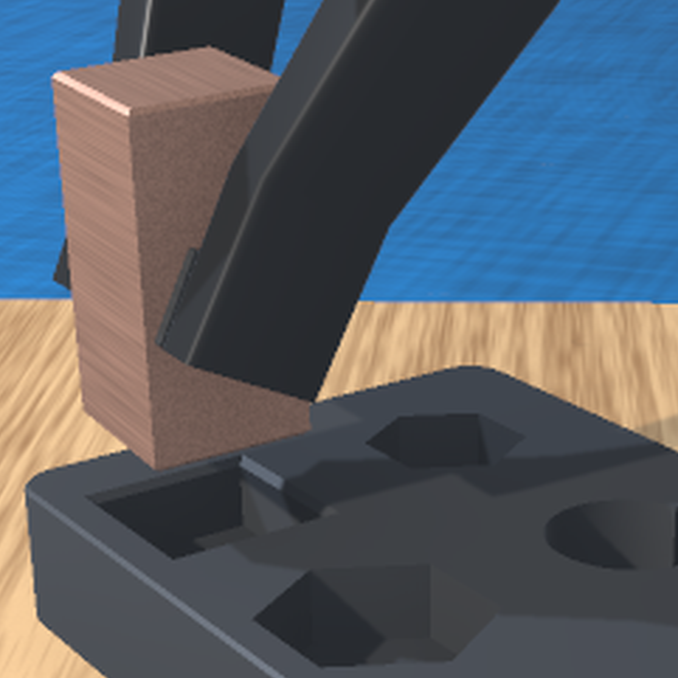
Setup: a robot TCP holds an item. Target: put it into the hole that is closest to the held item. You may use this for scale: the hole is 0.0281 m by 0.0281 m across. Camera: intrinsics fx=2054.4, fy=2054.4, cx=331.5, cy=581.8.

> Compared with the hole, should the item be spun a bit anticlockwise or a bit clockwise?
anticlockwise
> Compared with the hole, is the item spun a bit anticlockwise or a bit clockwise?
clockwise
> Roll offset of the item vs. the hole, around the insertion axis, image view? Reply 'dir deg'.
cw 3
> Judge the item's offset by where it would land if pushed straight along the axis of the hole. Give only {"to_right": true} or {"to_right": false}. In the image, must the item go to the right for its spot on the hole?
{"to_right": true}
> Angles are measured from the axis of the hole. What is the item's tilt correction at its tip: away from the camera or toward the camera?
The tip needs 2° toward the camera.
